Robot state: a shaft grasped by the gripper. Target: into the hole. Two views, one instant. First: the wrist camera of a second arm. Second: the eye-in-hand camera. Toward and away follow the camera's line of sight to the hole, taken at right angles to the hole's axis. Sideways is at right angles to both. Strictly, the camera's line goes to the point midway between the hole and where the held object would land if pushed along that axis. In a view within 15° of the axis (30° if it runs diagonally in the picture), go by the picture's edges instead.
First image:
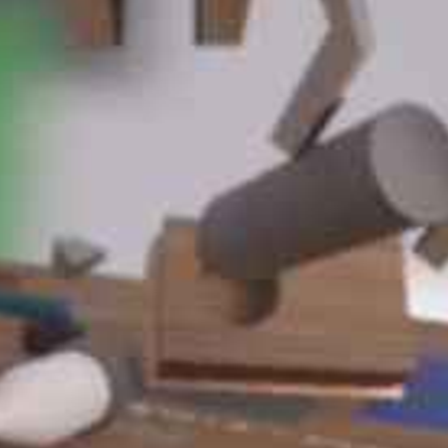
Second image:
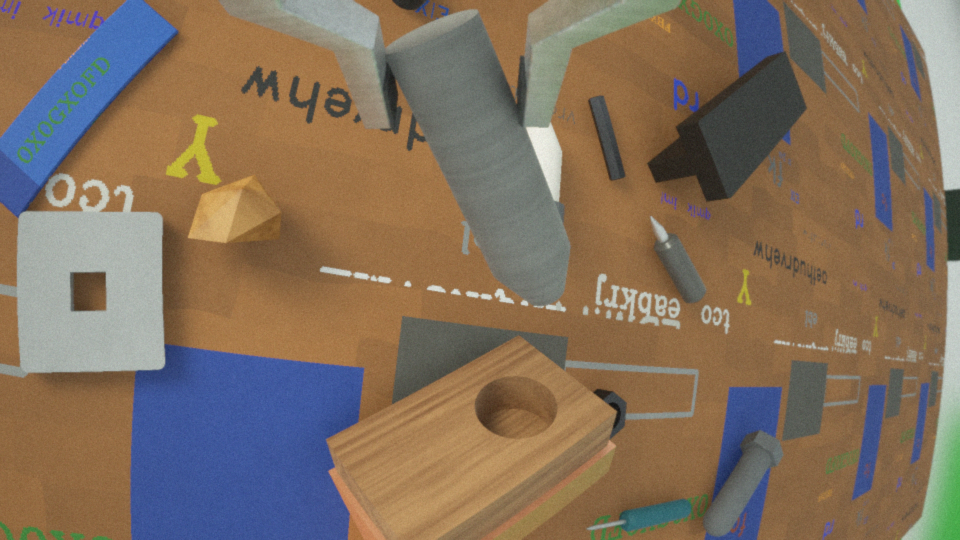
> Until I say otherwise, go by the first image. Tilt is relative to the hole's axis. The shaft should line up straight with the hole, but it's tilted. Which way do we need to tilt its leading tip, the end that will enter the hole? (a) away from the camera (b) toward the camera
b
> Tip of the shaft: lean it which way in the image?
Right
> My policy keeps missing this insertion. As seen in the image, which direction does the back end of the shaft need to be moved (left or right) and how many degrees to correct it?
Left, 22 degrees
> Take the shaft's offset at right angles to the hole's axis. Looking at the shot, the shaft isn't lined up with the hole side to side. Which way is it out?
Left
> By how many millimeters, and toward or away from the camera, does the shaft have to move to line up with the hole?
10.7 mm away from the camera.
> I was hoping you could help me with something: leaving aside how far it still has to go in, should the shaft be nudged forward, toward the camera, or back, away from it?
back
